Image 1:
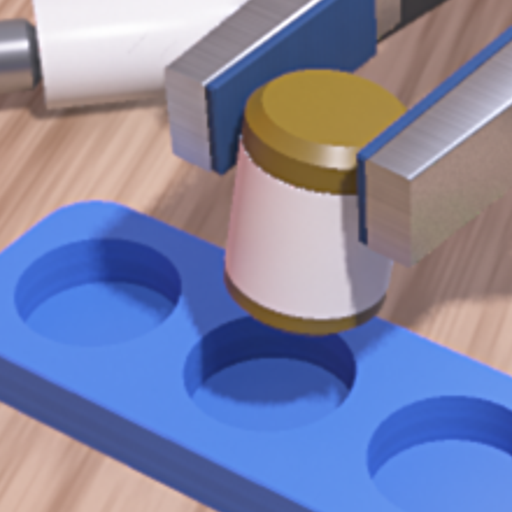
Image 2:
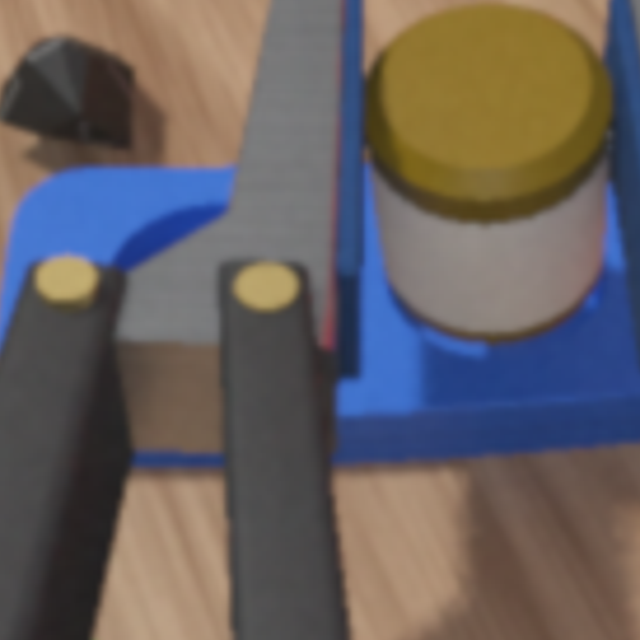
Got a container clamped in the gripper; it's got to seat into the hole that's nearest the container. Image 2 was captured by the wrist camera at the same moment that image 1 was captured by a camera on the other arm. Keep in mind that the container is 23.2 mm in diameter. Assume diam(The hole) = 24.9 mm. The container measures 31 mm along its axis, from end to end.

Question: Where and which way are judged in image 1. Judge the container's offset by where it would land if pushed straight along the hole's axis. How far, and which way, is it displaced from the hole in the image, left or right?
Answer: 5.1 mm right
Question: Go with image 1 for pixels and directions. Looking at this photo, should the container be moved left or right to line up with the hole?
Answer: It should be moved left.
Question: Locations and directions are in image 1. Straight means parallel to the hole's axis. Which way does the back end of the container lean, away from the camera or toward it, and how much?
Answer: Away from the camera, 3.8 degrees.
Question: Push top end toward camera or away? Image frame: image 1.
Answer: toward
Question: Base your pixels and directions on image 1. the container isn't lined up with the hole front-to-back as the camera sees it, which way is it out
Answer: back, away from the camera
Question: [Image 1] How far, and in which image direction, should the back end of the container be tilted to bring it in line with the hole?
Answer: 8.4° to the left
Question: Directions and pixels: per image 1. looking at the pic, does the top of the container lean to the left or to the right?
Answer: right
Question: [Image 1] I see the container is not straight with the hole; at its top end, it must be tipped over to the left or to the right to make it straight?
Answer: It must be tipped to the left.
